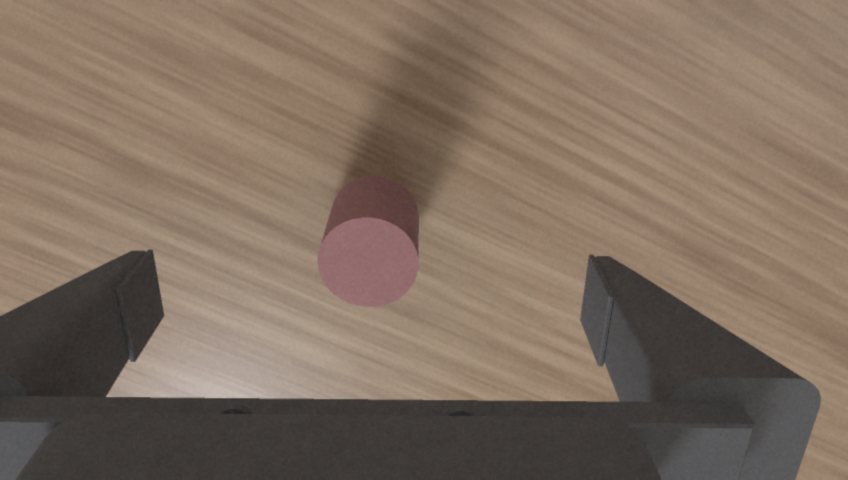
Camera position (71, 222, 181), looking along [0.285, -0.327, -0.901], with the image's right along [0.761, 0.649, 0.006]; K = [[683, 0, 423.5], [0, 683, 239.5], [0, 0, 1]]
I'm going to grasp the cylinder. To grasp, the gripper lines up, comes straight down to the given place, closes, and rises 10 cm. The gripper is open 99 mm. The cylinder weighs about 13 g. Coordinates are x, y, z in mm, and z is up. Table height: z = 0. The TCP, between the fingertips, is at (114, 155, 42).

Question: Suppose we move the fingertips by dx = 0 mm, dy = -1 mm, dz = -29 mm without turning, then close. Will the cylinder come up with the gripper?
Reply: Yes.

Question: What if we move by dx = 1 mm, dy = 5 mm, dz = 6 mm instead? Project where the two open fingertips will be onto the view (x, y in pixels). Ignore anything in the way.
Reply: (164, 284) and (606, 289)

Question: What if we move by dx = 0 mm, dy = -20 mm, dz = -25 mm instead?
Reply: (153, 286) and (513, 290)

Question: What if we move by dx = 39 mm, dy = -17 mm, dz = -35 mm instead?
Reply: (282, 339) and (608, 342)

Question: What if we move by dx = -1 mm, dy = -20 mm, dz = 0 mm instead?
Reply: (112, 334) and (522, 338)

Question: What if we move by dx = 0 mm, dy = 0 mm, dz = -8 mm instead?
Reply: (170, 267) and (577, 272)
